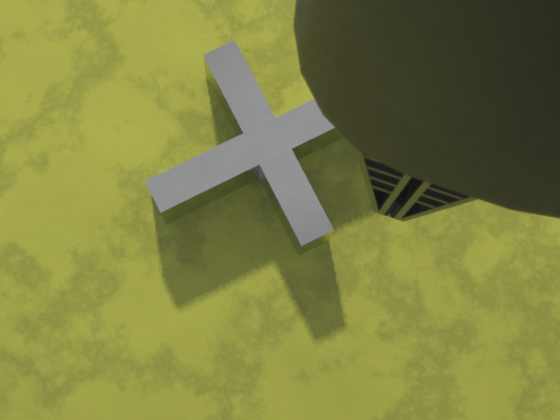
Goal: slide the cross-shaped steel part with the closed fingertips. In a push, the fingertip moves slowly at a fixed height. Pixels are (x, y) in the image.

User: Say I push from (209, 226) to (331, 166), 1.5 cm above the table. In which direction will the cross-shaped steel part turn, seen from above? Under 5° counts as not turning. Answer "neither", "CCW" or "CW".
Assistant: CCW

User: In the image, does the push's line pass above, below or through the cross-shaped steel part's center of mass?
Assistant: Below it

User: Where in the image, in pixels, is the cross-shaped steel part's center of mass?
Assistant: (266, 149)

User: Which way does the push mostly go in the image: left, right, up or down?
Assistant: right
